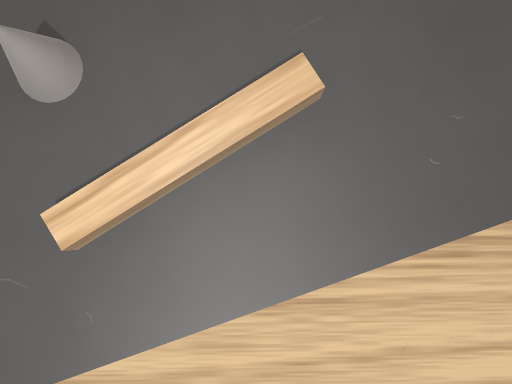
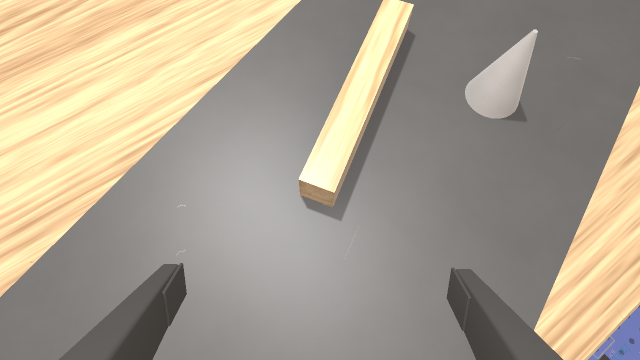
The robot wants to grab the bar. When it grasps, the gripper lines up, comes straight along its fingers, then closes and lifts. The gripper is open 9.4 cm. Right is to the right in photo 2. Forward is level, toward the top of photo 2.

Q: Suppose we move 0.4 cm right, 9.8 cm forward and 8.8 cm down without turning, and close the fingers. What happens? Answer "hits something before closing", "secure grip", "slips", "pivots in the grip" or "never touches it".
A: secure grip

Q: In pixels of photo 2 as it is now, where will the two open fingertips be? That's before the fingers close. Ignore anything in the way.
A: (253, 153) and (393, 156)
